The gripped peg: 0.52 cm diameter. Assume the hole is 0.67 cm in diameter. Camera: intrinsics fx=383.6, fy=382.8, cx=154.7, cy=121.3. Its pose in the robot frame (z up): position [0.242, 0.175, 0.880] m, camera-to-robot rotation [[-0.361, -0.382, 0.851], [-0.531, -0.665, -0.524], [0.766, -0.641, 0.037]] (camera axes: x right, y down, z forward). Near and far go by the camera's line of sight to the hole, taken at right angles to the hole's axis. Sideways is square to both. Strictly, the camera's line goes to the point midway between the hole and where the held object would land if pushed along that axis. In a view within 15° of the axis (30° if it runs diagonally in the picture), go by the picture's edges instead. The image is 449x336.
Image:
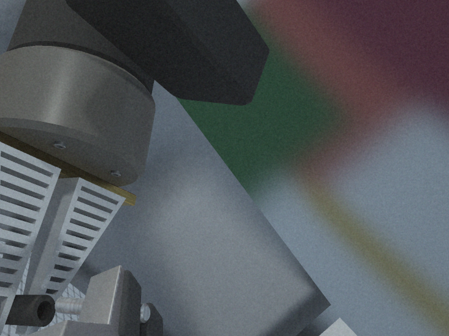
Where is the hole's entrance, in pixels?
[44, 310]
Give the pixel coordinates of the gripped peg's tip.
[59, 304]
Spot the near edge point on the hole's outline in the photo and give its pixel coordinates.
[37, 310]
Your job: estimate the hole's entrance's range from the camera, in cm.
16.4 cm
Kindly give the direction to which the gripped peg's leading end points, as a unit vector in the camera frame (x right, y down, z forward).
[-0.82, 0.19, 0.54]
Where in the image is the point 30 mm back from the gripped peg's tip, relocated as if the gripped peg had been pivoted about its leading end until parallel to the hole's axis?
[126, 305]
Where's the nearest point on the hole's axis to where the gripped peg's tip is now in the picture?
[68, 311]
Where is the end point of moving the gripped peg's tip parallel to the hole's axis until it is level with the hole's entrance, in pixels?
[35, 304]
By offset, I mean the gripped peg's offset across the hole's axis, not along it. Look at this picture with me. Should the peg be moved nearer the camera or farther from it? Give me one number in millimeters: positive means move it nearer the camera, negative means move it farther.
-4.7 mm
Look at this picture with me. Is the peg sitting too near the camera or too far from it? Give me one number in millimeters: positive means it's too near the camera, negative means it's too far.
+4.7 mm
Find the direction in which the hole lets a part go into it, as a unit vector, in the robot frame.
[0.65, 0.00, -0.76]
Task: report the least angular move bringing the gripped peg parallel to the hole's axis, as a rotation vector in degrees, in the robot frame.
[-1, 3, -1]
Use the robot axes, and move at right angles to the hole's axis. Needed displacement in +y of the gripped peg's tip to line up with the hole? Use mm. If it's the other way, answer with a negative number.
-5.1
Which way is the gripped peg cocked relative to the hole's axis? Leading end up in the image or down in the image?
up
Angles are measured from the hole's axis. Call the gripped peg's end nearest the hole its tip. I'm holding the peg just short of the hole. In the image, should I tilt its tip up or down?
Down
